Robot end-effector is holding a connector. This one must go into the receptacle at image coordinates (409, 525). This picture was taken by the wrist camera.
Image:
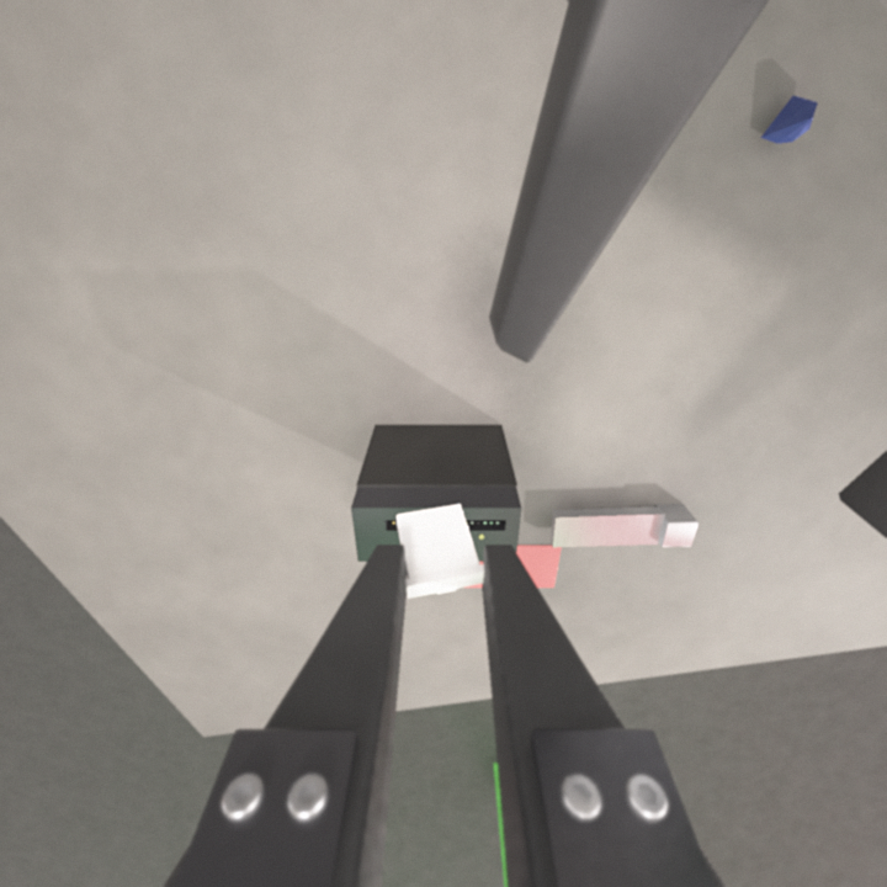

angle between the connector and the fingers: 19°
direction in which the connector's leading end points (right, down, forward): [-0.22, -0.67, 0.71]
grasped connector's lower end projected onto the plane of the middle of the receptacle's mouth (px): [431, 451]
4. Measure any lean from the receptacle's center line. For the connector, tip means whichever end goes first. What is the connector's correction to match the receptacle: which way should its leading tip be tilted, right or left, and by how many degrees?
Right, 14 degrees
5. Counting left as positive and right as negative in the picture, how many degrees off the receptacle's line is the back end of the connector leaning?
-14°
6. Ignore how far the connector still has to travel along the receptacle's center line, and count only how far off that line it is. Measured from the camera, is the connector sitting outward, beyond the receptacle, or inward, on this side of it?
Inward
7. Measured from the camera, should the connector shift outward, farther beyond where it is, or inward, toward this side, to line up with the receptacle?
Outward
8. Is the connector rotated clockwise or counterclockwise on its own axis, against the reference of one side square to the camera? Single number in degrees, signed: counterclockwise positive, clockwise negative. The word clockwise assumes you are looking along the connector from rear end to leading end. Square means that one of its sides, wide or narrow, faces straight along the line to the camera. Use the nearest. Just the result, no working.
-9
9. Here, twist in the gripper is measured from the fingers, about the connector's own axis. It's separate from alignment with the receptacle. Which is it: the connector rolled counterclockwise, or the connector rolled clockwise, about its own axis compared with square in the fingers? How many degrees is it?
clockwise, 2°
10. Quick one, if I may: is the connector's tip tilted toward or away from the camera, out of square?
Toward
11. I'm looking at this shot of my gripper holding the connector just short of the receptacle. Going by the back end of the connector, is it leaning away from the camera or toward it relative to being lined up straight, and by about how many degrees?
Away from the camera, 13°
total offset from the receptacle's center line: 34.5 mm
